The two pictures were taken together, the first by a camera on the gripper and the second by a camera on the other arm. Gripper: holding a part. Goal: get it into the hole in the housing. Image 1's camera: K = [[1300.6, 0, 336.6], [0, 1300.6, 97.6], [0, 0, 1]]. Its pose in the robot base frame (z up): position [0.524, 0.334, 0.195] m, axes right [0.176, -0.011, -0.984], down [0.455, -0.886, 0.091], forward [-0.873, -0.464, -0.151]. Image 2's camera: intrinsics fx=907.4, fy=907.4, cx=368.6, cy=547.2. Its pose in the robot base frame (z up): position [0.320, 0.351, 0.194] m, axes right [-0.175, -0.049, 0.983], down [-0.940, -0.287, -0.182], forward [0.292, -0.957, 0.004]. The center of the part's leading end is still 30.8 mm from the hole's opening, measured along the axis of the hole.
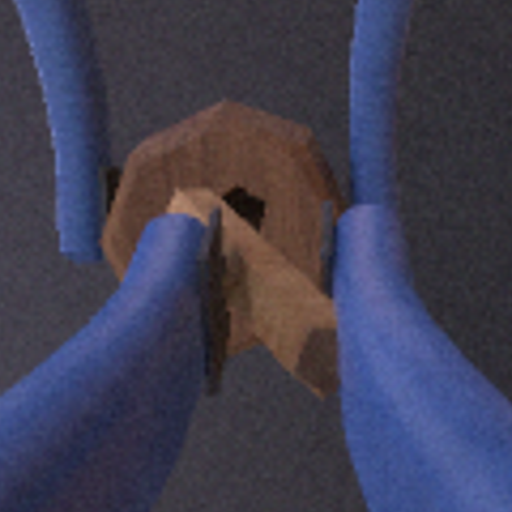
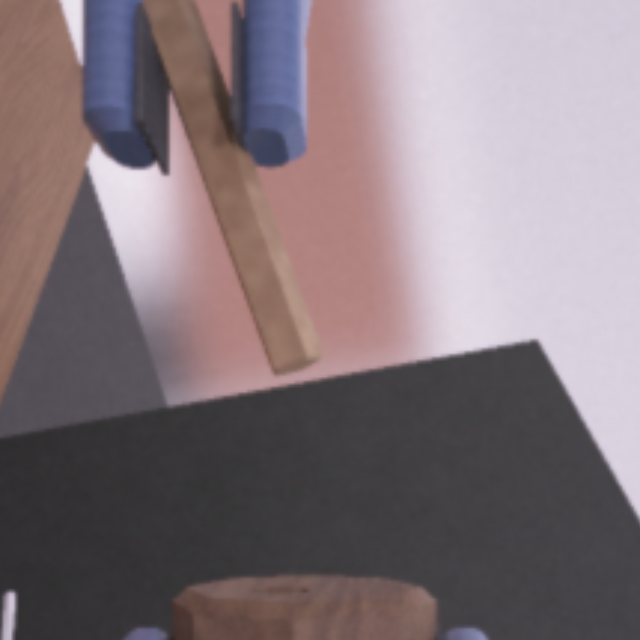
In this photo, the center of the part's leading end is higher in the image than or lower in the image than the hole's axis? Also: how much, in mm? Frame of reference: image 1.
higher, 6.8 mm
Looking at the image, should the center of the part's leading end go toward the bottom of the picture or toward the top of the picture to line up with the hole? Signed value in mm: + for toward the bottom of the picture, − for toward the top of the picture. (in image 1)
6.8
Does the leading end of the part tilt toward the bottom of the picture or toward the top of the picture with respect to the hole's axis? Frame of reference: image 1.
up
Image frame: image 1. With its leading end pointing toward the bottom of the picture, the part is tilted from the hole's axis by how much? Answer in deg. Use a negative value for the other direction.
-2.0
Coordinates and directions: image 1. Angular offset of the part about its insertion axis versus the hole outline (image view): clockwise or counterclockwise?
counterclockwise
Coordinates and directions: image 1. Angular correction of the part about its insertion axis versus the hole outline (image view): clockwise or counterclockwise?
clockwise
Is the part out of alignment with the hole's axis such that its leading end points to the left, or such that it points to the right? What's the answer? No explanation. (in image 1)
left
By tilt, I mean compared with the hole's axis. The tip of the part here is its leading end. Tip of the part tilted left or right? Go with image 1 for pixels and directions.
Left
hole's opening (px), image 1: [239, 214]
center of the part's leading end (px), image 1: [191, 212]
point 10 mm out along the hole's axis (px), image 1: [232, 228]
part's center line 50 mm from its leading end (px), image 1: [307, 336]
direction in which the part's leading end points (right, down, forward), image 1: [-0.32, -0.15, 0.93]
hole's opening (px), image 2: [281, 590]
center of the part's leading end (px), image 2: [297, 366]
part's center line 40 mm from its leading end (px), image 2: [194, 82]
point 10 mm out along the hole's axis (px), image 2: [281, 520]
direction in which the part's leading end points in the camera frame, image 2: [0.34, 0.94, 0.01]
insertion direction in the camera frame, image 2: [0.00, 1.00, 0.07]
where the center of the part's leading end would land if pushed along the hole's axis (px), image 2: [298, 596]
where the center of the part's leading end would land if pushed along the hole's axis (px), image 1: [217, 171]
